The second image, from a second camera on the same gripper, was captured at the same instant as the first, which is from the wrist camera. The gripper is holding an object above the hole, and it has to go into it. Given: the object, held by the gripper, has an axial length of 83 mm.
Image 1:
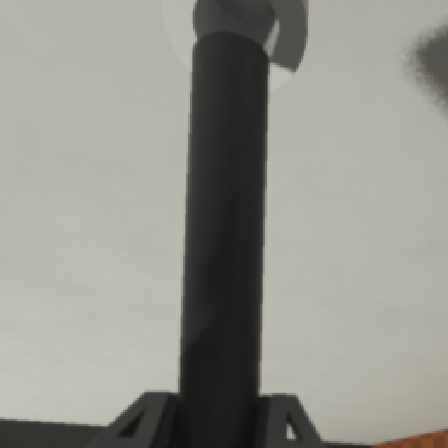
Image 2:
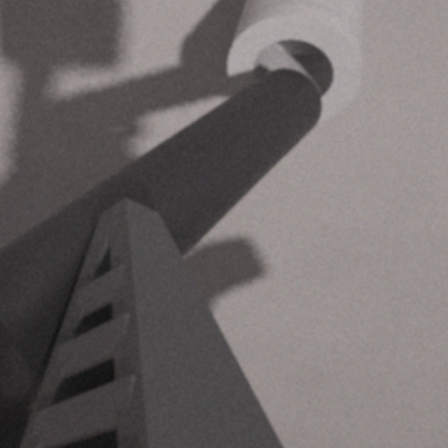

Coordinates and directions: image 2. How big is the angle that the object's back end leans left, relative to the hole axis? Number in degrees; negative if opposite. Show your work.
Tip at [287, 102]
50 mm back along its center line: [157, 207]
If it were straight, that would be at [252, 309]
The difference has a component of 107.4 px left
At about 6.82 px/mm, that's 107.4 / 6.82 = 15.7 mm
Its back end leans asin(15.7 / 50) = 18° that way, so its tip points right
Answer: 18
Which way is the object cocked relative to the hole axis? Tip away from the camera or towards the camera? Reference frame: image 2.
away
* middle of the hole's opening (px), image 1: [236, 30]
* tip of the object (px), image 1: [231, 60]
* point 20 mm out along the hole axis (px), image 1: [225, 91]
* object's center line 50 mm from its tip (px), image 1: [222, 313]
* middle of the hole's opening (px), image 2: [292, 73]
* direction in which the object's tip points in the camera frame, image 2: [0.49, -0.29, 0.82]
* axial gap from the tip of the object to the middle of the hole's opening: 10.5 mm
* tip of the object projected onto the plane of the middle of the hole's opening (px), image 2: [292, 73]
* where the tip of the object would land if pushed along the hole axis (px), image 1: [237, 30]
